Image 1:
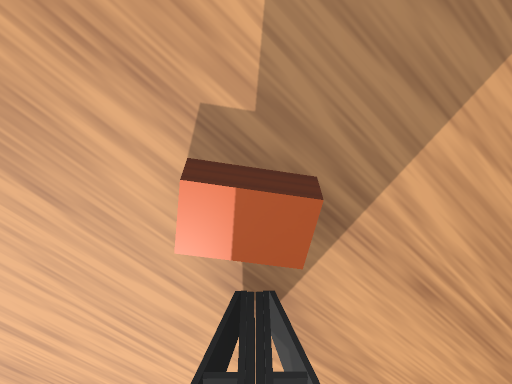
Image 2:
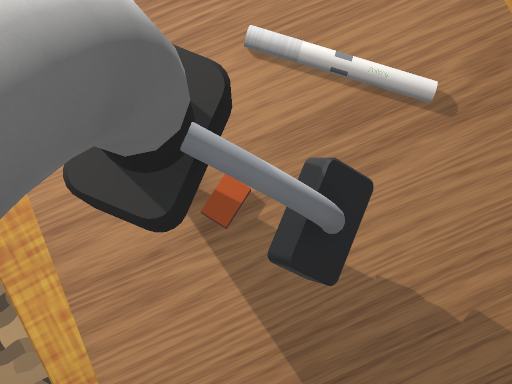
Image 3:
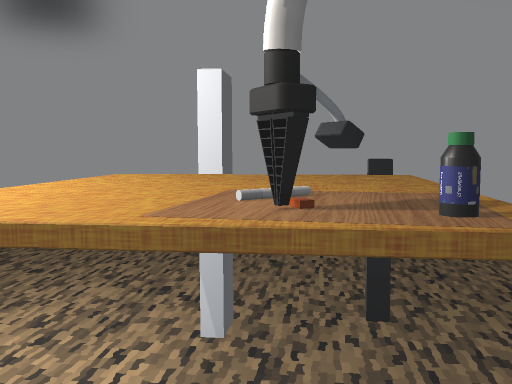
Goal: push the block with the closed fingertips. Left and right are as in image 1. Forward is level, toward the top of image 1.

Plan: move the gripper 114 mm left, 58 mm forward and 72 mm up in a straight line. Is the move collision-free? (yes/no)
yes
